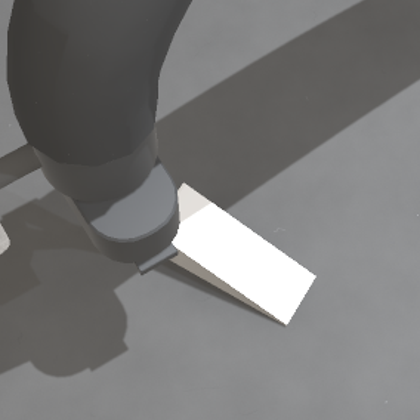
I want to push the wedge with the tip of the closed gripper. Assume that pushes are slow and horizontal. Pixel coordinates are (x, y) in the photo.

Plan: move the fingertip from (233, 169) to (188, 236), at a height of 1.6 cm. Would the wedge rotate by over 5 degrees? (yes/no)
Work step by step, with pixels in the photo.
In the photo, it goes mostly down.
The center of mass is at (215, 247).
The push's line passes left of the center of mass.
Pushing down, left of the center of mass, turns it counterclockwise.
Answer: yes
